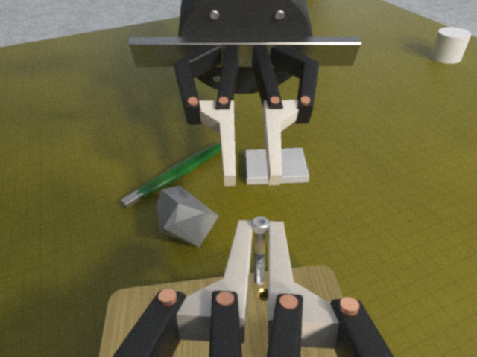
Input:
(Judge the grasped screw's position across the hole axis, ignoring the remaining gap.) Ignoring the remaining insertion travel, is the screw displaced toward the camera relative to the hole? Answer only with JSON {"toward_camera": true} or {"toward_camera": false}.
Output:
{"toward_camera": true}
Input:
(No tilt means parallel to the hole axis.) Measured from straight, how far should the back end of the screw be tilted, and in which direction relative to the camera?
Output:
10°, toward the camera
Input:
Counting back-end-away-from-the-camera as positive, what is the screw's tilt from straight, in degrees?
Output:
10 degrees
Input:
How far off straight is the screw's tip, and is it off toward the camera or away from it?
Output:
10°, toward the camera
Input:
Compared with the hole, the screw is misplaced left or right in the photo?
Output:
Left
